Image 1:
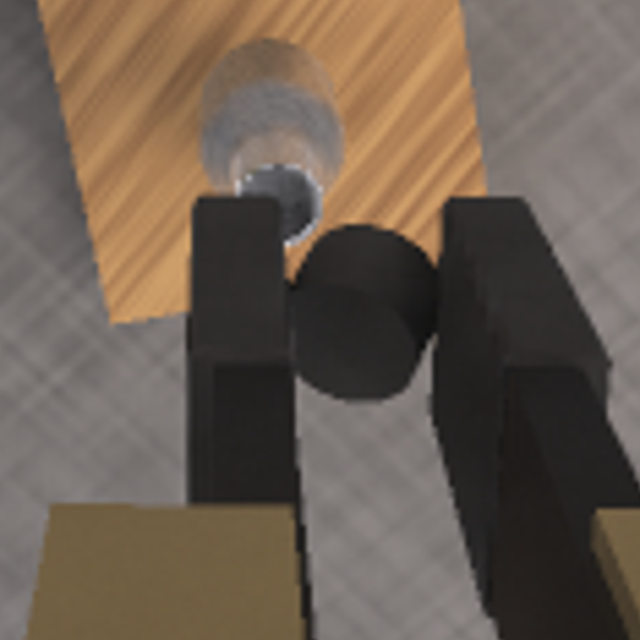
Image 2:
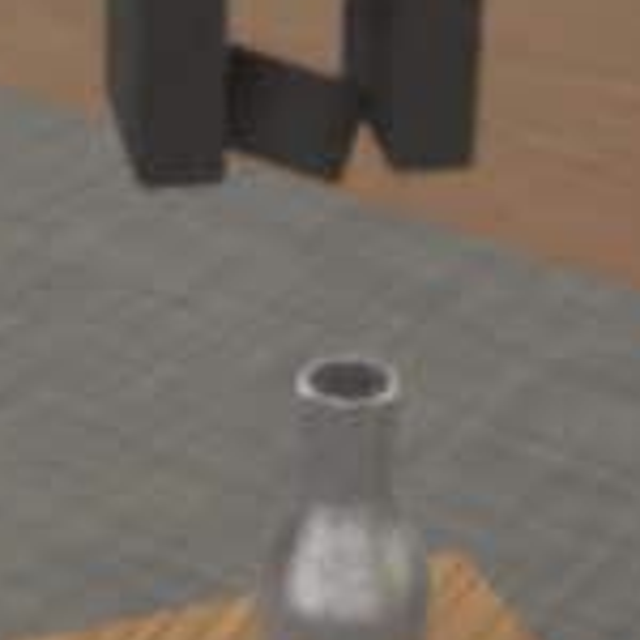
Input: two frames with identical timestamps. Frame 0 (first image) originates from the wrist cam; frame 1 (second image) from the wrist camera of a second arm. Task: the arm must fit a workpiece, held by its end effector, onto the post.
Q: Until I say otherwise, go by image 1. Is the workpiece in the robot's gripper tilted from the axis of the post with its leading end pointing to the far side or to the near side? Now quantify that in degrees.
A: Near side, 15°

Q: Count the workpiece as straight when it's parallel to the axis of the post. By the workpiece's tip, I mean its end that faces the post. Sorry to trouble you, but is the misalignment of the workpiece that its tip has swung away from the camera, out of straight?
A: No

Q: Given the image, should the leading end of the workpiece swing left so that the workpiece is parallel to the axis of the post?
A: Yes

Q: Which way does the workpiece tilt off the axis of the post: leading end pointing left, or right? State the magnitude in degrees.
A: Right, 24°
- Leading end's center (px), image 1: [374, 282]
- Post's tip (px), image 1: [278, 206]
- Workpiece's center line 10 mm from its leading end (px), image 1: [346, 338]
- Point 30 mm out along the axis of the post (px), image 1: [287, 294]
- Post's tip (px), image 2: [349, 379]
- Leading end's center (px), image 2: [269, 162]
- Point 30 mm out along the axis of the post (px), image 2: [357, 135]
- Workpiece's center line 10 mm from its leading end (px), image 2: [298, 74]
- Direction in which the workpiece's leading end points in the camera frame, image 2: [-0.32, 0.95, -0.04]
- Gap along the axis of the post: 28 mm
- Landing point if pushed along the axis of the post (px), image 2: [264, 388]
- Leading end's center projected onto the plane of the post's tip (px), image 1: [356, 202]

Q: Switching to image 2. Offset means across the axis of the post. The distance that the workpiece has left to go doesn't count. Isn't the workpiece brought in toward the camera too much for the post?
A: Yes

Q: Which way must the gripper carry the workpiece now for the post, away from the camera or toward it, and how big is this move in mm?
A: Away from the camera, 3 mm.
